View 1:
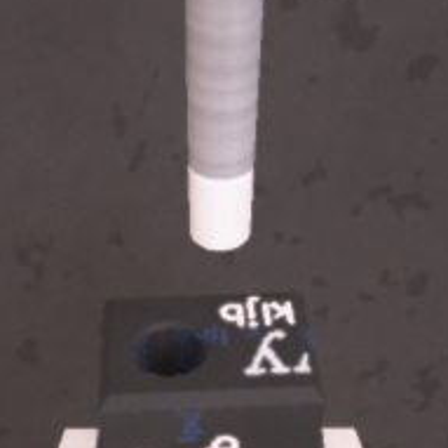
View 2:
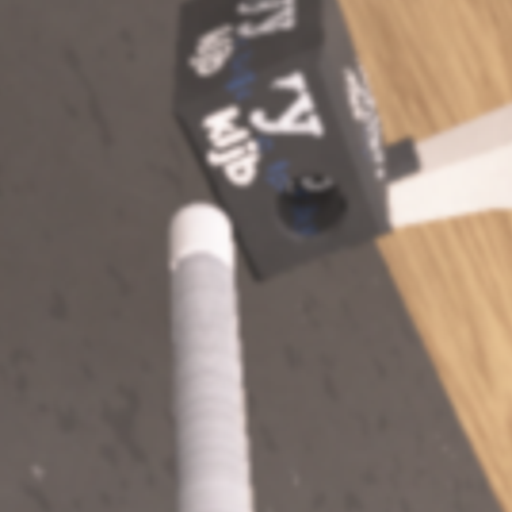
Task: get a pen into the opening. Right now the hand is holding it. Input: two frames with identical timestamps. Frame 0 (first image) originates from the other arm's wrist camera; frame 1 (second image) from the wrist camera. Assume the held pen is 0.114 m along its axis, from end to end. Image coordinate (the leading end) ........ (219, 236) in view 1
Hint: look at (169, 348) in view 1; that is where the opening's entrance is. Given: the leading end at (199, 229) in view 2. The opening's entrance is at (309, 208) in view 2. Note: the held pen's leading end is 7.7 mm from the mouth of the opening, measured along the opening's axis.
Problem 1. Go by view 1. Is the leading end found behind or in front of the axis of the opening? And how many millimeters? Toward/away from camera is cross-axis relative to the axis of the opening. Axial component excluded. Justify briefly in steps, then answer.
View 1: leading end at (219, 236), opening at (169, 348)
View 2: leading end at (199, 229), opening at (309, 208)
Let g be the gap along the axis, d the offset away from view 1's camera, and s the offset to the right in view 1
s ≈ 7.1 mm
In view 1 it looks 14.7 mm out along the axis: 0.74 g + 0.67 d - 0.03 s = 14.7
In view 2 it looks -15.2 mm across the axis (right is positive): -0.96 d - 0.3 s = -15.2
Solving: g = 7.8 mm, d = 13.6 mm
So: 13.6 mm behind
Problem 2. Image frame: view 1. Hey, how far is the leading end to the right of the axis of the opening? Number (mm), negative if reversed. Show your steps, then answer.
Leading end at (219, 236), opening at (169, 348)
Gap along the axis ≈ 7.7 mm
Pushed straight in, it lands at (219, 282)
Its miss has a component of 51.4 px to the right
Scale that way ≈ 7.23 px/mm
Offset = 51.4 / 7.23 = 7.1 mm
So: 7.1
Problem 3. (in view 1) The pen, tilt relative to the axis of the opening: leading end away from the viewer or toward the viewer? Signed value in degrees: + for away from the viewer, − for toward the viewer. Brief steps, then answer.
Leading end at (219, 236)
20 mm back along its center line: (222, 94)
If it were straight, that would be at (220, 88)
The difference has a component of 5.2 px toward the viewer
At about 3.98 px/mm, that's 5.2 / 3.98 = 1.3 mm
Its back end leans asin(1.3 / 20) = 4° that way, so its leading end points away from the viewer
So: 4
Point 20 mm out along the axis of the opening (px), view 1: (161, 214)
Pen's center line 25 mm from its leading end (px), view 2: (205, 341)
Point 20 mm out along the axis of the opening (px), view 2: (313, 295)
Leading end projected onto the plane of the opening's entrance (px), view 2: (201, 197)
